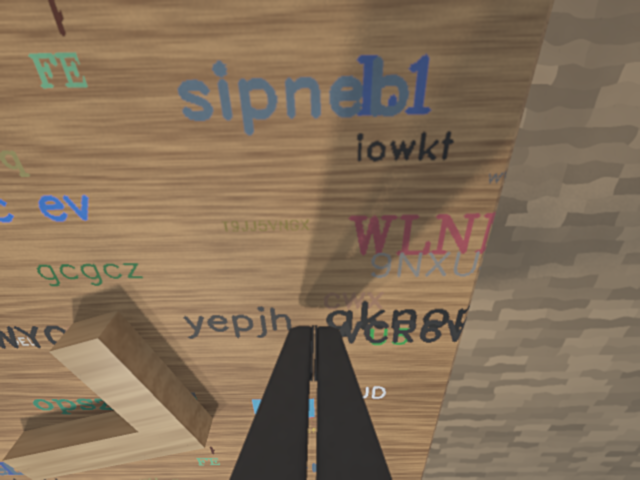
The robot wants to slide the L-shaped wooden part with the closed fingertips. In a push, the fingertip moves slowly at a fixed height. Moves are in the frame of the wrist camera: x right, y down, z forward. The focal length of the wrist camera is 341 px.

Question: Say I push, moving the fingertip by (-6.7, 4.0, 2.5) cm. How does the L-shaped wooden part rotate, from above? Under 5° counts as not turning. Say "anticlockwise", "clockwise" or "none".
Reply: none
